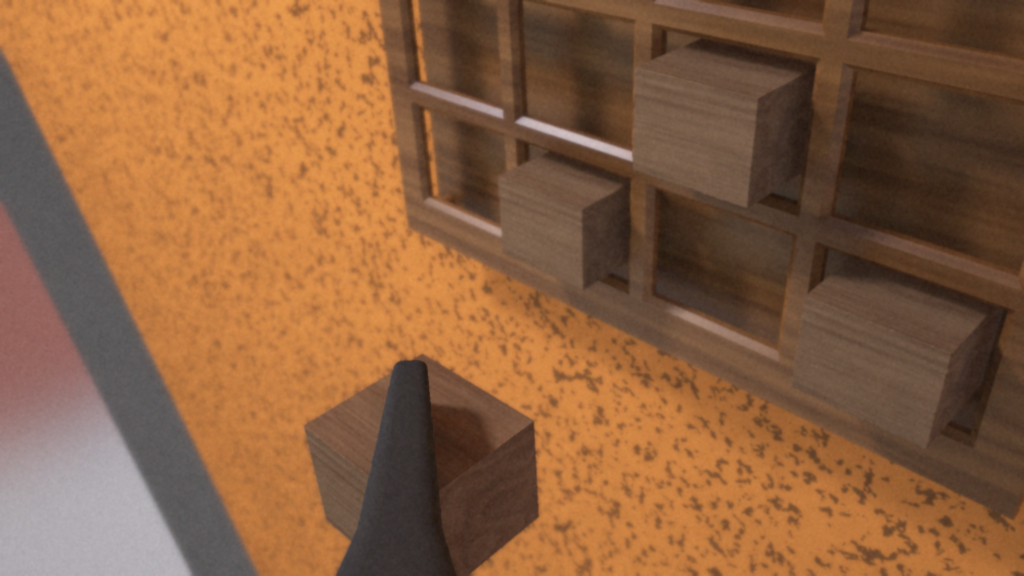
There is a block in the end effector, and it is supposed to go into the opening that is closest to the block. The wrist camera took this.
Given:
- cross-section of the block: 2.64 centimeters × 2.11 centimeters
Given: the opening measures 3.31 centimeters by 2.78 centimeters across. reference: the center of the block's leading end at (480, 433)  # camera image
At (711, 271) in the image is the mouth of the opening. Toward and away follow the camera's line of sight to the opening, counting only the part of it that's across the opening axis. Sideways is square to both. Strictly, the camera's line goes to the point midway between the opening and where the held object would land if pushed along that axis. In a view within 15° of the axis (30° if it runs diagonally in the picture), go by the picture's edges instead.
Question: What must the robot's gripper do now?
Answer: It's lined up and straight, so push it straight in.
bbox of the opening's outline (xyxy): [647, 190, 789, 353]
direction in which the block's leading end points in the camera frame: [0.70, -0.42, 0.58]
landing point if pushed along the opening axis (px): (711, 270)
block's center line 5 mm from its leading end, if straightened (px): (458, 448)
